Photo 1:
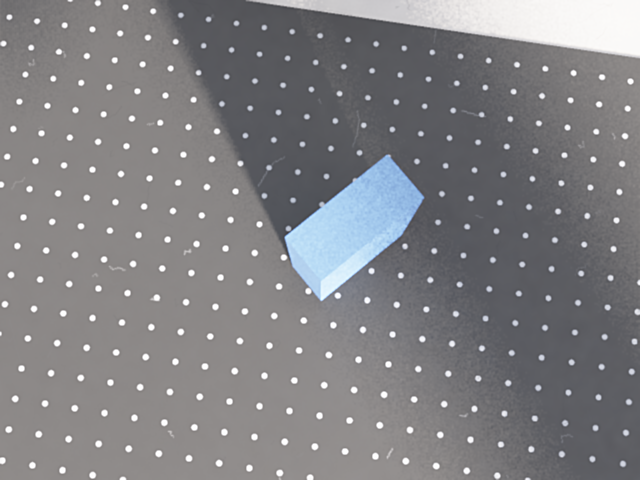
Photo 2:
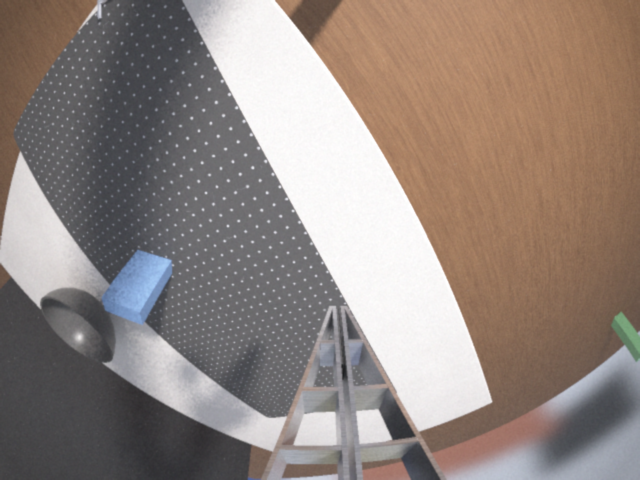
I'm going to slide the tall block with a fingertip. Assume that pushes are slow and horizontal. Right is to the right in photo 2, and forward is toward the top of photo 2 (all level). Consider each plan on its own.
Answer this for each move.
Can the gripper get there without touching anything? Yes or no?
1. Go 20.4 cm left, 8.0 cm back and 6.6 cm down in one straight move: No
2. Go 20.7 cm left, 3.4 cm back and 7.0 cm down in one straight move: No
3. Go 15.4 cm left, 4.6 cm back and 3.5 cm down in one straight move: No
